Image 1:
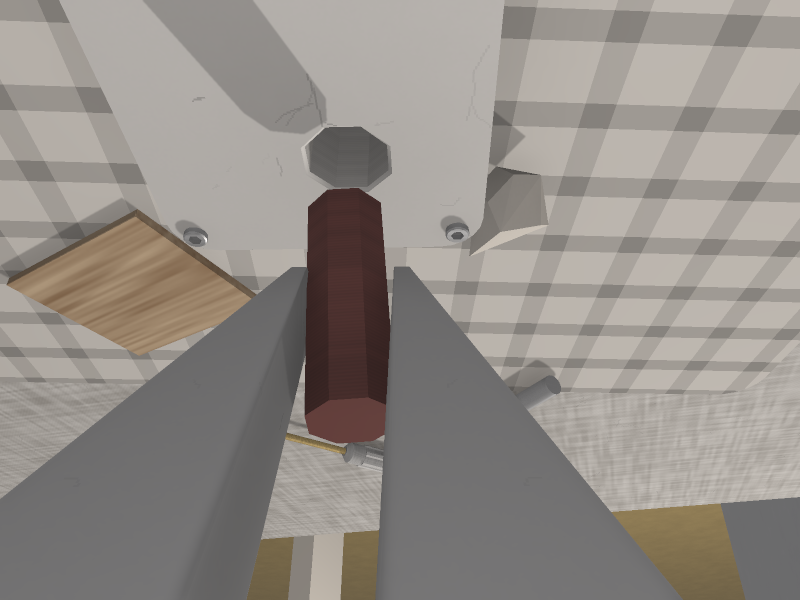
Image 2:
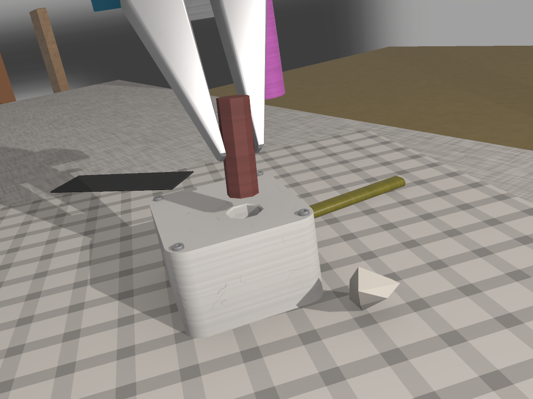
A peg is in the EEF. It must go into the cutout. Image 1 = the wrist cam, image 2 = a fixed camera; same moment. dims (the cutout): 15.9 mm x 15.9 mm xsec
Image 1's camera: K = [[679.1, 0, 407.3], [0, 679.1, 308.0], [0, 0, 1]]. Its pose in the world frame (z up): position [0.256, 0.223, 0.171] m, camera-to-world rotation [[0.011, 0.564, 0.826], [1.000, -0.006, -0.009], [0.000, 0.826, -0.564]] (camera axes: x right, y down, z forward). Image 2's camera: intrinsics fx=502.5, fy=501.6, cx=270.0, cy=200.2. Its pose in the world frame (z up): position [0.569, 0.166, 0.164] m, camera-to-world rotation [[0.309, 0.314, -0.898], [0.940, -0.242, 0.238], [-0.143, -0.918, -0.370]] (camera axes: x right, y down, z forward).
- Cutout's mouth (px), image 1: (347, 161)
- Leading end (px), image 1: (345, 215)
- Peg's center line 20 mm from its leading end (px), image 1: (348, 296)
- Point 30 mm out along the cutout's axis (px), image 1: (338, 284)
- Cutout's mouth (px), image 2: (244, 210)
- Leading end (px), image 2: (243, 193)
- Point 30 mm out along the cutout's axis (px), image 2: (233, 151)
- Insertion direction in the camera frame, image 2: [0.14, 0.92, 0.37]
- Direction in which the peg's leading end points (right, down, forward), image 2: [0.09, 0.95, 0.30]
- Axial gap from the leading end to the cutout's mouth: 10.3 mm
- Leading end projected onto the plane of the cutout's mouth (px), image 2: (246, 214)
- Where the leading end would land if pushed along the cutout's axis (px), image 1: (348, 177)
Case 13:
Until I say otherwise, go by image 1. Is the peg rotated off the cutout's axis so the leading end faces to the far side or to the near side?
Far side
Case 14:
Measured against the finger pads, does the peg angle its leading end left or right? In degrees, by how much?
Left, 4 degrees
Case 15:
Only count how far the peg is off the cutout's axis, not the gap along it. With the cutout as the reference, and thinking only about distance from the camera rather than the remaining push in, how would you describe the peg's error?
Further from the camera than the target
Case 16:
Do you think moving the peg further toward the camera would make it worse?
No
